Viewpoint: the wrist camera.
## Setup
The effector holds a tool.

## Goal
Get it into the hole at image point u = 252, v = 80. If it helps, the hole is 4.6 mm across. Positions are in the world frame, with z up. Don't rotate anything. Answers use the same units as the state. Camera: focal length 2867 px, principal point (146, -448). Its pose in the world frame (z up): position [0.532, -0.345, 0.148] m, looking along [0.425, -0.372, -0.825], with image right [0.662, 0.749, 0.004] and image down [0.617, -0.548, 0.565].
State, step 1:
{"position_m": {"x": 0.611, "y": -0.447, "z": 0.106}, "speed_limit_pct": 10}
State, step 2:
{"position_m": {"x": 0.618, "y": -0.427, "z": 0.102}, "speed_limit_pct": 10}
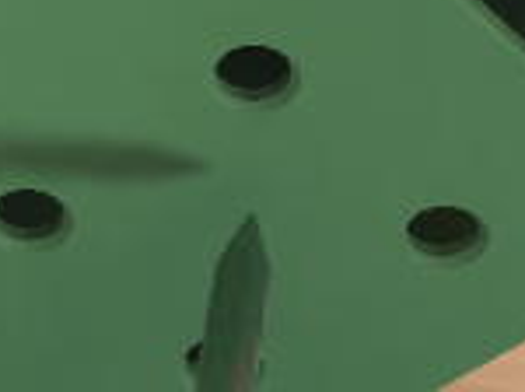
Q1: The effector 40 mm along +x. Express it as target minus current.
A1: {"x": 0.040, "y": 0.000, "z": 0.000}

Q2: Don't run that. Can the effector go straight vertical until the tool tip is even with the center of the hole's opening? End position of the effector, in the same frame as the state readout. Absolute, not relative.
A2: {"x": 0.618, "y": -0.427, "z": 0.098}
